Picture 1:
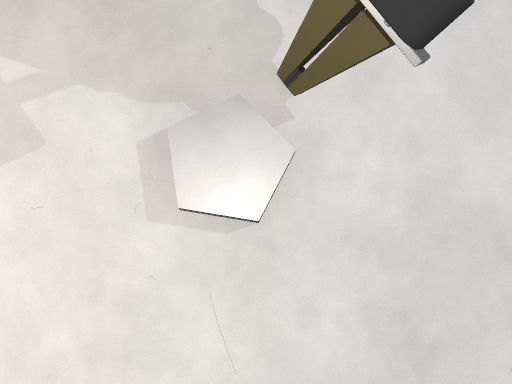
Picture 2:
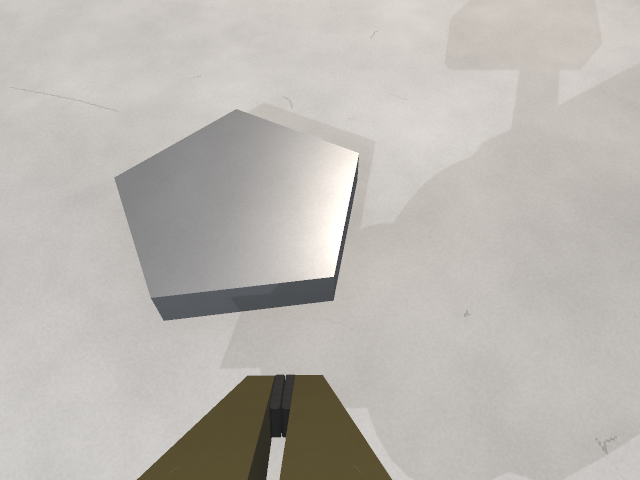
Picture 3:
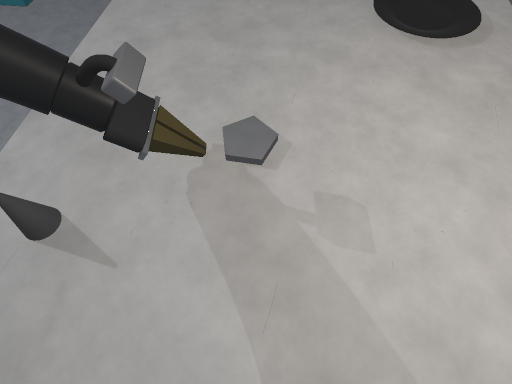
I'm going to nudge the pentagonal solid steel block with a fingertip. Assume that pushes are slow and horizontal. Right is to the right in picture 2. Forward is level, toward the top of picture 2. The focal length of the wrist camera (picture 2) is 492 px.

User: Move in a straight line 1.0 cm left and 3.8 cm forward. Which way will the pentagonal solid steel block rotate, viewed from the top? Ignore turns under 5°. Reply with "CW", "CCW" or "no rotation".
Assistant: no rotation
